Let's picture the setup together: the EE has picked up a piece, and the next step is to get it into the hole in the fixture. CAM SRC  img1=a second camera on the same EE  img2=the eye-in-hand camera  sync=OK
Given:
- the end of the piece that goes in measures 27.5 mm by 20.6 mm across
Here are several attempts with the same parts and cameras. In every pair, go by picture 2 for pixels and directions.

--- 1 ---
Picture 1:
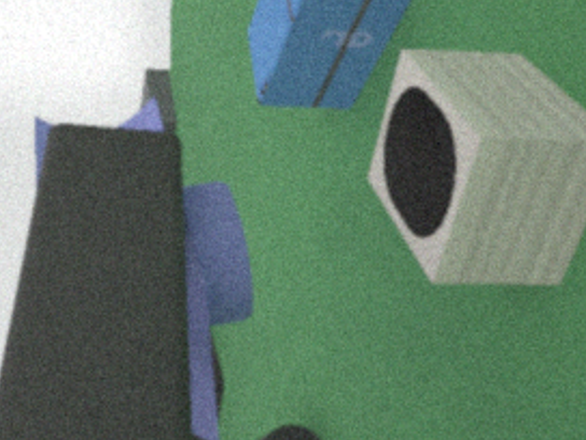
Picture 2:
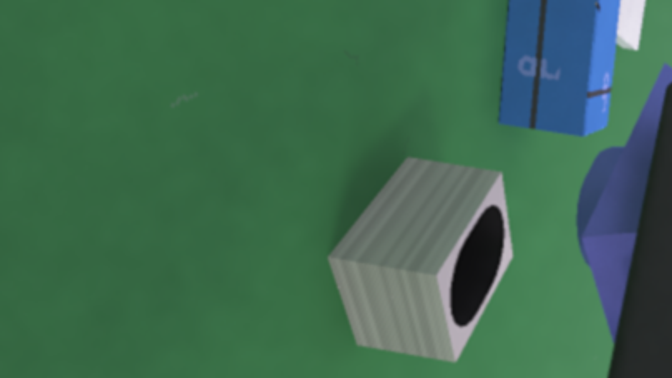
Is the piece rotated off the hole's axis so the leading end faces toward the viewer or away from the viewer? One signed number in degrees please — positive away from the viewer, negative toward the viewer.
8
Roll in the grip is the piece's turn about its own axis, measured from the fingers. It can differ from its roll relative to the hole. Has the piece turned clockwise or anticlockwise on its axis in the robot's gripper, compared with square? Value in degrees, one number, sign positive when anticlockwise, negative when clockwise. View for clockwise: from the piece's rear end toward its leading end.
1
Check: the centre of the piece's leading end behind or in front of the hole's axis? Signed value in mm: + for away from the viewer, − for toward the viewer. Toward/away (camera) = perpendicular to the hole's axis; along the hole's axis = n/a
-12.2
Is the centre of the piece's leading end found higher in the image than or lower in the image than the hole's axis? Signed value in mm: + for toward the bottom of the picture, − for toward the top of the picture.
-15.5
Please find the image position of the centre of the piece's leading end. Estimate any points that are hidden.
(600, 208)
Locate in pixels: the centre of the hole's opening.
(479, 264)
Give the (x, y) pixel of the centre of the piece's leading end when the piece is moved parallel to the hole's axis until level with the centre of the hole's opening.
(471, 187)
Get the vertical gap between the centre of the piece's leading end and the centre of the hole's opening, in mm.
26.8 mm

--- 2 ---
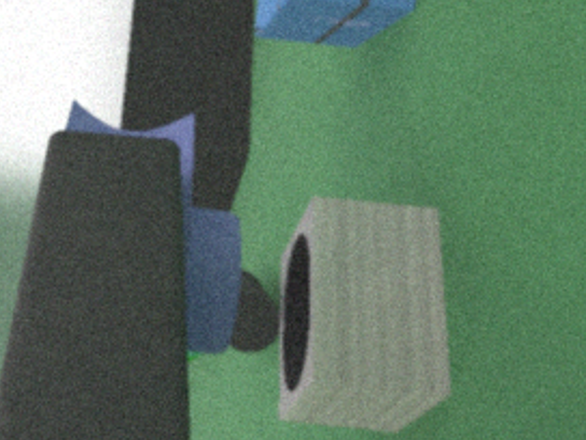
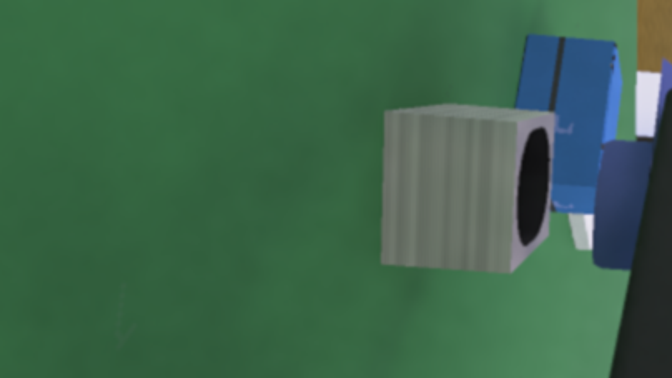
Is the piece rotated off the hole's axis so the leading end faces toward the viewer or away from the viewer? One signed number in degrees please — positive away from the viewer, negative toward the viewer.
-2
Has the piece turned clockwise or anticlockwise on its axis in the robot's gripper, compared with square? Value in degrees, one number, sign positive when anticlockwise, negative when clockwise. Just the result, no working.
0
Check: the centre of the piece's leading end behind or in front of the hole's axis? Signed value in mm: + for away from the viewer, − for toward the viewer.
3.4
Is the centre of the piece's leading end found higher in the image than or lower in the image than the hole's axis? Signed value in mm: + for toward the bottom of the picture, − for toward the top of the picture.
2.3
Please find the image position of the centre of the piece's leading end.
(600, 202)
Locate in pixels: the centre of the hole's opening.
(534, 185)
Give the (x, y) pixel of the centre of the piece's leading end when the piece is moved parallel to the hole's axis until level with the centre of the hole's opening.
(537, 197)
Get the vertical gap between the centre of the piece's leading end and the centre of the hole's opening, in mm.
12.1 mm

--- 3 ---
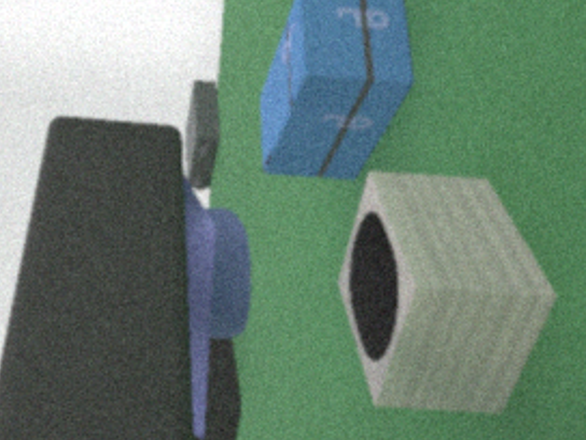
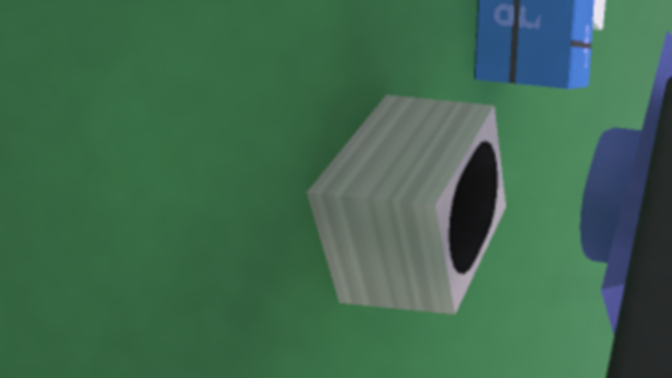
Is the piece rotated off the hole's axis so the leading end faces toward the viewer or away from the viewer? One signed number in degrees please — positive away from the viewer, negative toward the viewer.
4
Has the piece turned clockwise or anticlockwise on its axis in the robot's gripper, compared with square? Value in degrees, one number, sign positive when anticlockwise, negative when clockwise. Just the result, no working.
19
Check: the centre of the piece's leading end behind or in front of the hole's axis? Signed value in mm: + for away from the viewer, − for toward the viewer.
2.0
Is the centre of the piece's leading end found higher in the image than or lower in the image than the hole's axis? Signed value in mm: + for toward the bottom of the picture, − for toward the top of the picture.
-4.9
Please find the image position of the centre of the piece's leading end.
(598, 193)
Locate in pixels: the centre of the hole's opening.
(475, 206)
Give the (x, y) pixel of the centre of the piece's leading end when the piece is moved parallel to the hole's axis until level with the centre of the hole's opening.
(481, 181)
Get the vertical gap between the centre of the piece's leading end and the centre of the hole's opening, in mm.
23.1 mm
